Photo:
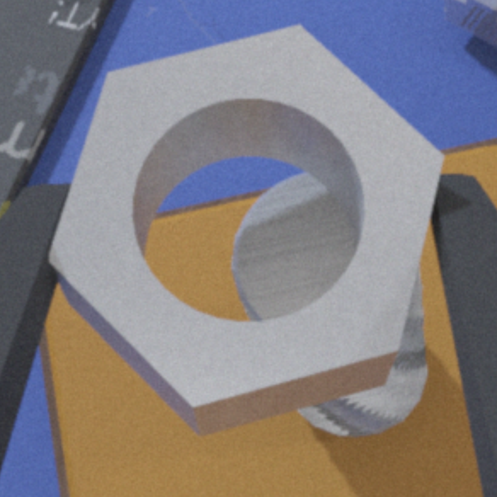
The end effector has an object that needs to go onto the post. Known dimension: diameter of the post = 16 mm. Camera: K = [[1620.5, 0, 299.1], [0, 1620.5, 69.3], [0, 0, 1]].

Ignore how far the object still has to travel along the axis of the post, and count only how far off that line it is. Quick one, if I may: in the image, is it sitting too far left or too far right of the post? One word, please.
left
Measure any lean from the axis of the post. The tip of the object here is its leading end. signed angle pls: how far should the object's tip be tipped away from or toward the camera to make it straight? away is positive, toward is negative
-3°
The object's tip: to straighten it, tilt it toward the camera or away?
Toward, by 3°.
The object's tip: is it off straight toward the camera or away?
Away, by 3°.
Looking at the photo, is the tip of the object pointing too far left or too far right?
It's pointing too far left.
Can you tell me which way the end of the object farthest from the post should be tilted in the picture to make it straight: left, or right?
Left
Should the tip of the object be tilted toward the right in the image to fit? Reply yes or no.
yes
